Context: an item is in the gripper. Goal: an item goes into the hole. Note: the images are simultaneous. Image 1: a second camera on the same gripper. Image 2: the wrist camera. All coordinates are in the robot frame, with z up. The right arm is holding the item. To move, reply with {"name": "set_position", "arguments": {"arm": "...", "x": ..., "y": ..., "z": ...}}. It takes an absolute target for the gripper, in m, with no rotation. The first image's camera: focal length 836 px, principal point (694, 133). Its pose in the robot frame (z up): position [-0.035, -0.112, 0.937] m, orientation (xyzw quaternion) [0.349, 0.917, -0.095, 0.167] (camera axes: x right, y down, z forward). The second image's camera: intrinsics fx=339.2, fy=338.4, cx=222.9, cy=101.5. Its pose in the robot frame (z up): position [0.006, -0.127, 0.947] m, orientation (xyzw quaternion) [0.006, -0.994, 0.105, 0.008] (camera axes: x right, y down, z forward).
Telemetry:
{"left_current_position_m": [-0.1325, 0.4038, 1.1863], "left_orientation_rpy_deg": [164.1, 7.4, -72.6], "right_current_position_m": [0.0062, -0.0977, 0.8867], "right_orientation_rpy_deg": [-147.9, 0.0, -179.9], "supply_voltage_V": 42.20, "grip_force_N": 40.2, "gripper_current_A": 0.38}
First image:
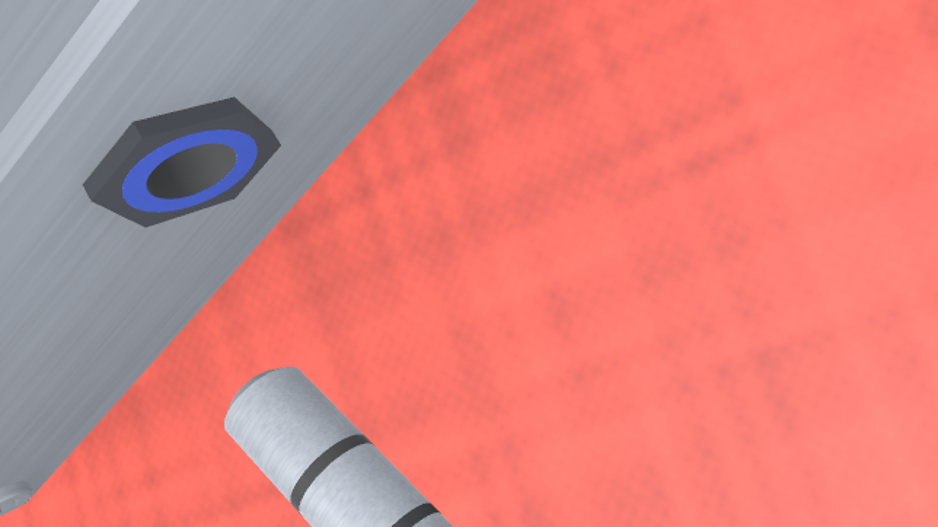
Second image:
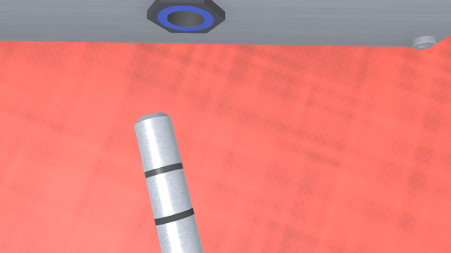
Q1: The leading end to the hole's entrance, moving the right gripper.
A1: {"name": "set_position", "arguments": {"arm": "right", "x": 0.0009, "y": -0.1159, "z": 0.8867}}
